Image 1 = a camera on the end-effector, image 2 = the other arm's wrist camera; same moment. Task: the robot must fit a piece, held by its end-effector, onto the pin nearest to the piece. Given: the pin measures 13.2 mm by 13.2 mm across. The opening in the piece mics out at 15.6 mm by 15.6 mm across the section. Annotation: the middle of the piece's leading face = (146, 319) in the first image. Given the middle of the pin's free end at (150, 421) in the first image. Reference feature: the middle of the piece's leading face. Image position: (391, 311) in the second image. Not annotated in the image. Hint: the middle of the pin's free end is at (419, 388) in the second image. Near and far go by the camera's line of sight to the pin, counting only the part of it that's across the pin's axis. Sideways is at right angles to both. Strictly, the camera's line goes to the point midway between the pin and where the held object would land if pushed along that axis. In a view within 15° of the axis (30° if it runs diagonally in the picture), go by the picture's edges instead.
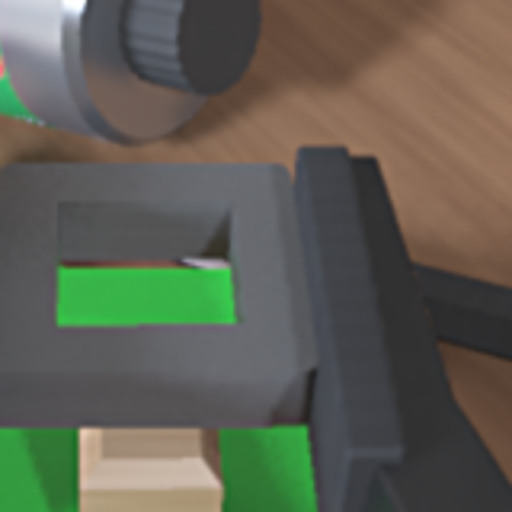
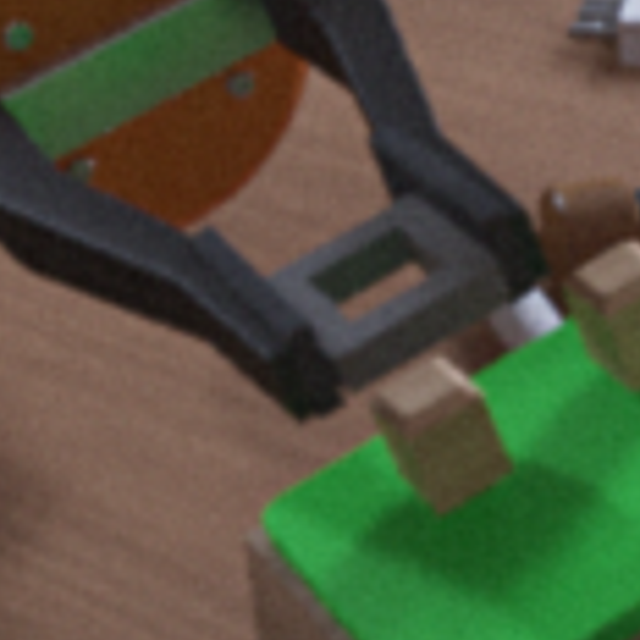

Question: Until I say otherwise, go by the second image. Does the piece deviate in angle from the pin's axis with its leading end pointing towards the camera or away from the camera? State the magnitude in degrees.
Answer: 0°

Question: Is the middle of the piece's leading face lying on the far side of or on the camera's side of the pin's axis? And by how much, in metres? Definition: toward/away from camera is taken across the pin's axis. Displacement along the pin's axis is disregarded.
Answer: 0.000 m

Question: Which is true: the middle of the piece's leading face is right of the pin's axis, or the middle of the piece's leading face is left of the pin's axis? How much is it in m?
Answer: right, 0.001 m
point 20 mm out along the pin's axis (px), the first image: (156, 264)
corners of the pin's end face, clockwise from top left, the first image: (101, 386), (196, 386), (201, 458), (101, 458)
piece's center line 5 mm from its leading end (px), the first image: (147, 277)
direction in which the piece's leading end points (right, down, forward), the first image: [0.00, 0.81, 0.59]
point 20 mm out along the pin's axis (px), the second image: (373, 280)
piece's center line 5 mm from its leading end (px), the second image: (379, 283)
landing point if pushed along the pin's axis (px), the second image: (422, 385)
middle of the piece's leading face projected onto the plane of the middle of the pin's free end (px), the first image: (142, 424)

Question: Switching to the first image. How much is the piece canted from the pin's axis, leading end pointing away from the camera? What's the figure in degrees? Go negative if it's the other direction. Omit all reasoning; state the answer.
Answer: 0

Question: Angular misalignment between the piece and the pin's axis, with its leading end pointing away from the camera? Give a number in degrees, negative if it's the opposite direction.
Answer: 0
